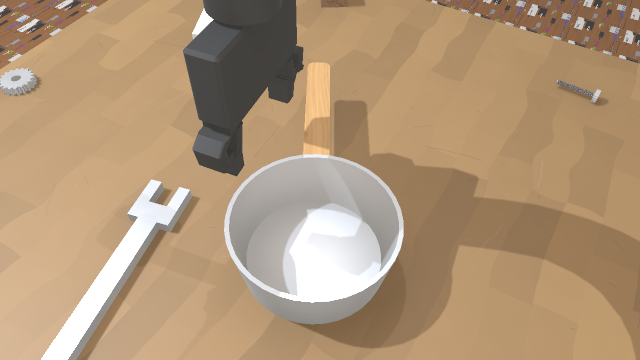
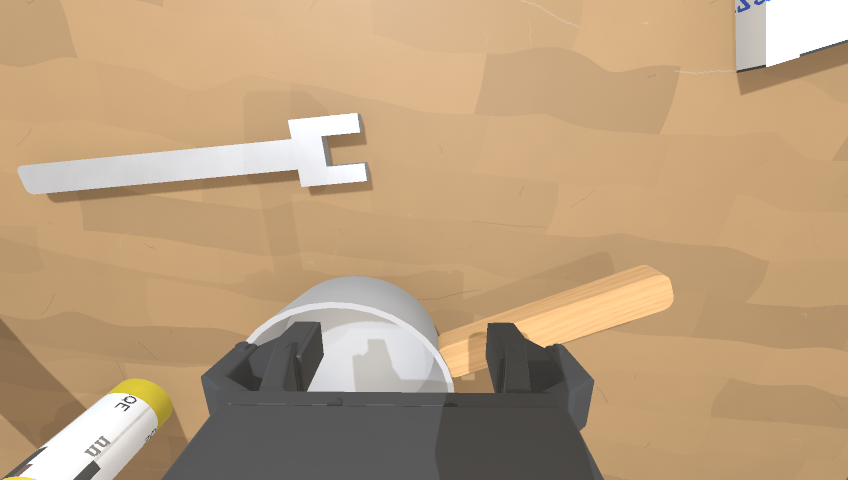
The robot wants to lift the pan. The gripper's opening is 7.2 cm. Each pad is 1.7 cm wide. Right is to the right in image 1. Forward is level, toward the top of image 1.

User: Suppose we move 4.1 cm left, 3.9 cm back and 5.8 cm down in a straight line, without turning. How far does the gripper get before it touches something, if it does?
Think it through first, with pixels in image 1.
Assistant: Path of the gripper's tip: (257, 129) to (208, 215)
Height above the table: 8.4 cm to 2.6 cm
Nothing is in the way.
Answer: All the way
